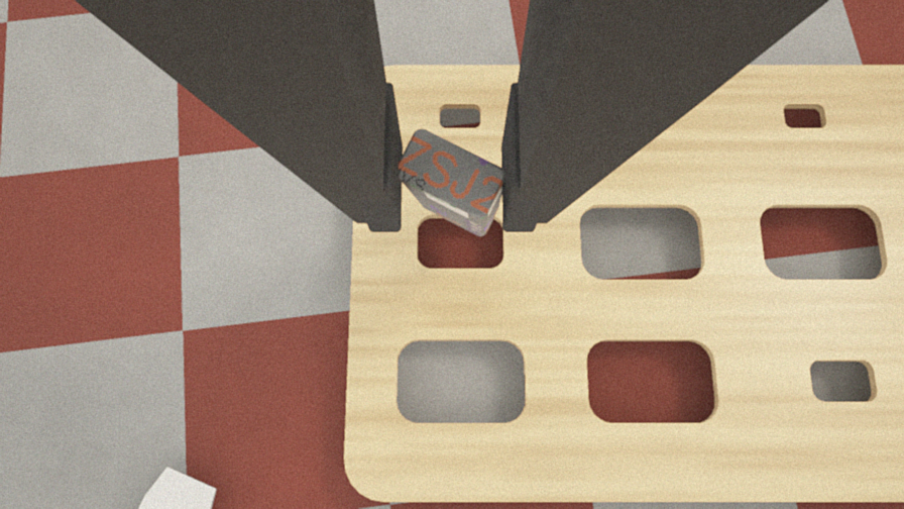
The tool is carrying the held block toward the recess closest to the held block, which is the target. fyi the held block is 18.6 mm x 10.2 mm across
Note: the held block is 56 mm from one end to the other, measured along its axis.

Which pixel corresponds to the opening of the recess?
(460, 241)

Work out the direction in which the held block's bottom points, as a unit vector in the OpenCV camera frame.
[0.04, 0.03, 1.00]

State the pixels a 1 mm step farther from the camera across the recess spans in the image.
3.5

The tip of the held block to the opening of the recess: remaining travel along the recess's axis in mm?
12 mm

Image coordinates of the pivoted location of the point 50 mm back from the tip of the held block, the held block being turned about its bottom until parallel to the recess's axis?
(463, 116)

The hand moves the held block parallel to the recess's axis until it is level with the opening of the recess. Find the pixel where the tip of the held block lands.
(459, 218)

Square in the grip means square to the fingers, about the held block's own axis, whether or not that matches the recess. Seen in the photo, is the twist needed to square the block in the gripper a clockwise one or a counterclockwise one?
It's a counterclockwise twist.

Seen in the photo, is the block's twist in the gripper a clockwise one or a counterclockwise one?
It's a clockwise twist.

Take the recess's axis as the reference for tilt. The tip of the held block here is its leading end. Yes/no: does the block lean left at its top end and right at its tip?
yes

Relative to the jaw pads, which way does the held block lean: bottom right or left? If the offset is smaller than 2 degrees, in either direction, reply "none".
right

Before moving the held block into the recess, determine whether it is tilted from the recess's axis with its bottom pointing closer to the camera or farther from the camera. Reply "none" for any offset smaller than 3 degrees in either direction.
farther

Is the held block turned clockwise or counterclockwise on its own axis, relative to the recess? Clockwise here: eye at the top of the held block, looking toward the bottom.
clockwise

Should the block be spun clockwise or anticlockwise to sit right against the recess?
anticlockwise

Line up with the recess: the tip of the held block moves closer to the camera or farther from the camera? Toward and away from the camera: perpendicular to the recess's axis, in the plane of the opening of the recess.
closer

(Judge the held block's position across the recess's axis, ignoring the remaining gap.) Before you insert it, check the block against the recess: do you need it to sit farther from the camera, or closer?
Closer
